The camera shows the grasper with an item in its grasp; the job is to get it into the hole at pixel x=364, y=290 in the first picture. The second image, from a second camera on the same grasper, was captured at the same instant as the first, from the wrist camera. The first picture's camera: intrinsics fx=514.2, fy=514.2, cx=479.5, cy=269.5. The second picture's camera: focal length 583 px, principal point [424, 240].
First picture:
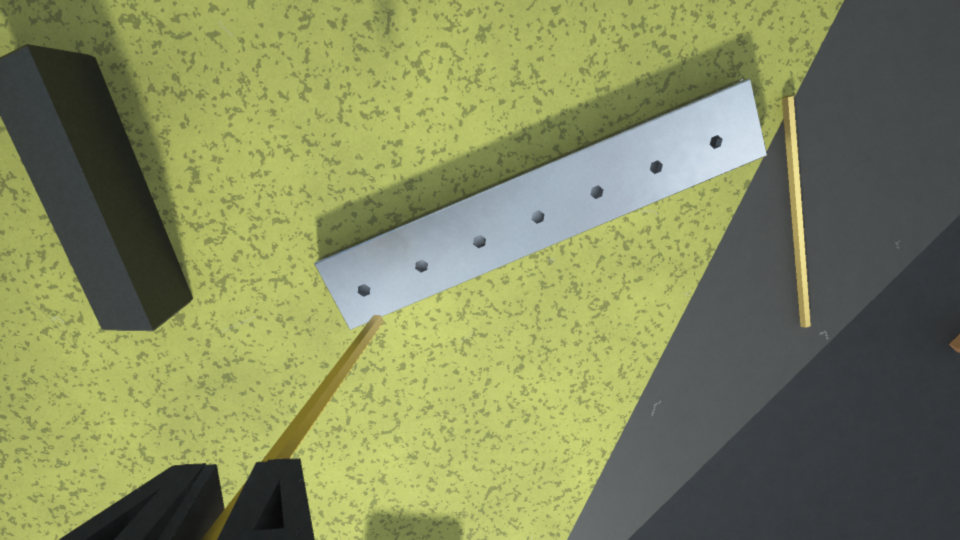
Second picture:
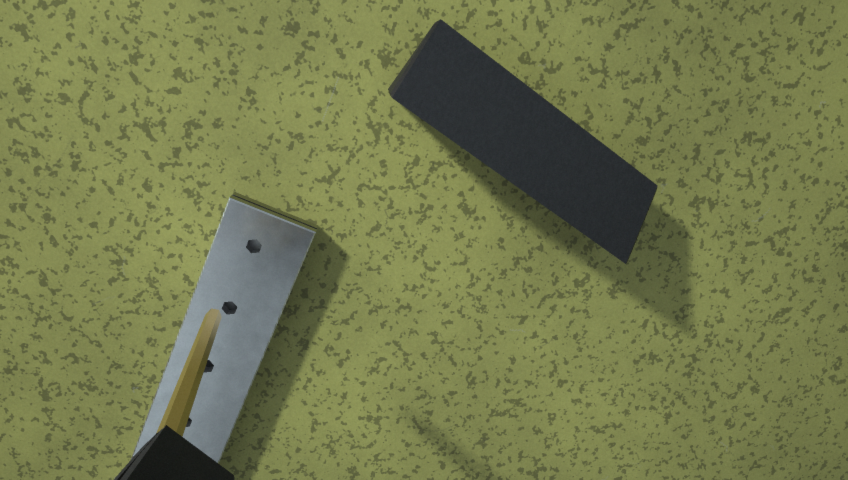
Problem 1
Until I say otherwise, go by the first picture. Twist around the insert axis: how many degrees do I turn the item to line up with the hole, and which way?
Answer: 22°, counterclockwise
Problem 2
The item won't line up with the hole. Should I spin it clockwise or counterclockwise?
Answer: Spin it 22° counterclockwise.
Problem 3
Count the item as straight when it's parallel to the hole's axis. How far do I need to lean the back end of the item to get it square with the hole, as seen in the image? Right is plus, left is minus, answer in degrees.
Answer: 9°
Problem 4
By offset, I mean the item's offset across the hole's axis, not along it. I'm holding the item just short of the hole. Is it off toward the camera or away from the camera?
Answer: It's off toward the camera.
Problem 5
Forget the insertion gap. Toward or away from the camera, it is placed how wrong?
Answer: Too much toward the camera
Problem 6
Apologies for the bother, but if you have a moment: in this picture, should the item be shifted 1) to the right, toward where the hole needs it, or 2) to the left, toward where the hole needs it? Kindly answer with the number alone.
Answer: 2
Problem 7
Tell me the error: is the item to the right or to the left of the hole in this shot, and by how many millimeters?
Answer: To the right, 6.3 millimeters
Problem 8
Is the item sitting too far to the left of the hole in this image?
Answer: No
